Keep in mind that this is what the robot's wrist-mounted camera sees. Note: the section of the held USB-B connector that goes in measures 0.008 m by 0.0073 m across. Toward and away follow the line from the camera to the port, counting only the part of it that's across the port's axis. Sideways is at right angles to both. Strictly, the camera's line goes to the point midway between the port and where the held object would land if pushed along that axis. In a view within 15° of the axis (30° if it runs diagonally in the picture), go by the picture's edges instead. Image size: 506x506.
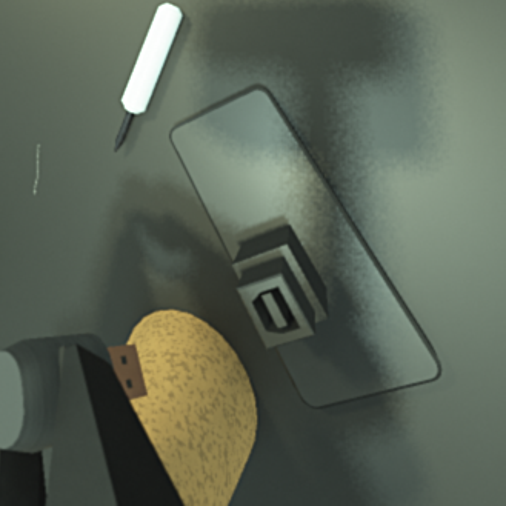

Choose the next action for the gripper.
Swing the held USB-B connector's rear end 20° to the right and 7° away from the viewer, pivoting on its tip. Shift the held USB-B connector 20.1 mm to the right and 19.7 mm toward the viewer. Then push it straight in.

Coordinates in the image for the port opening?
(273, 311)

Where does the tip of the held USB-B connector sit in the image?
(128, 372)

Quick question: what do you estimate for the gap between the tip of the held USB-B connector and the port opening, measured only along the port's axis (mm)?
23.1 mm

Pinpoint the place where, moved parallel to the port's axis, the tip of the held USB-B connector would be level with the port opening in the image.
(159, 323)

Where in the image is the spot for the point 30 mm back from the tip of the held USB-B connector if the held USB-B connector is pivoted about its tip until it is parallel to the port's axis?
(61, 476)

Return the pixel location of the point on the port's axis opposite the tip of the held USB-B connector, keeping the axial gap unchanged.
(264, 363)
